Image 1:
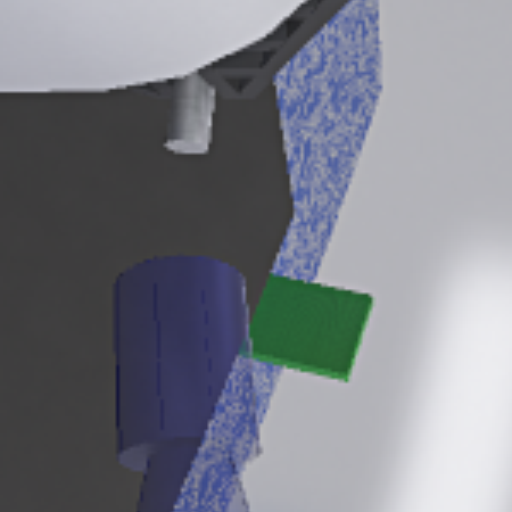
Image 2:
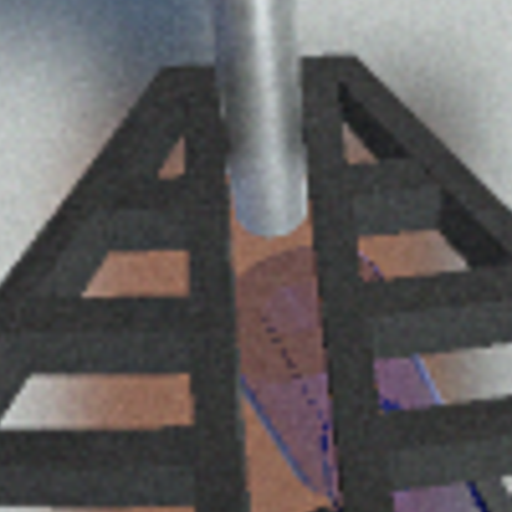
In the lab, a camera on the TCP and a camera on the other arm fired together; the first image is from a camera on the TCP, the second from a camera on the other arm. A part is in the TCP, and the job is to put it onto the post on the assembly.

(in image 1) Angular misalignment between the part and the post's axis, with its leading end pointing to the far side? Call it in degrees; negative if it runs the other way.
20

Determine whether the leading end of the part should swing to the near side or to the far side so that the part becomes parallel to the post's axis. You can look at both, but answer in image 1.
near side

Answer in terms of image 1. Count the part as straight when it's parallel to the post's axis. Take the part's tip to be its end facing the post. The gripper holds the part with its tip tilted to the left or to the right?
The tip is tilted to the left.

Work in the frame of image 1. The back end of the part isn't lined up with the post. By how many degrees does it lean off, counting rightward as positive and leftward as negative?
+8°

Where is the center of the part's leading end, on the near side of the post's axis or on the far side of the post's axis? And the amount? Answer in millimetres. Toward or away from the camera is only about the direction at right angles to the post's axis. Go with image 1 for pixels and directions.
near side, 1.2 mm

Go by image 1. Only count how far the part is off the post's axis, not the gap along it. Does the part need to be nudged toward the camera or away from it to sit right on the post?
Away from it
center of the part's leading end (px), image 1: [179, 285]
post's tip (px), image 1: [186, 147]
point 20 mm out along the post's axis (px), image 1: [170, 281]
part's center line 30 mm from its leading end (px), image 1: [191, 495]
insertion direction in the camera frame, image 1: [0.10, -0.95, 0.31]
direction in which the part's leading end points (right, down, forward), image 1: [-0.08, -0.80, 0.60]
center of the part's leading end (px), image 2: [296, 308]
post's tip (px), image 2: [270, 206]
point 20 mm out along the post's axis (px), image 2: [280, 301]
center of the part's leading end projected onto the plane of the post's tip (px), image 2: [289, 212]
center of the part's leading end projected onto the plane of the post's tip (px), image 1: [195, 145]

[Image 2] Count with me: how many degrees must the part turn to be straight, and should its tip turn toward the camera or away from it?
16 degrees, toward the camera.

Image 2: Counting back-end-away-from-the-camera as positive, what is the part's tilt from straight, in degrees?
-16 degrees
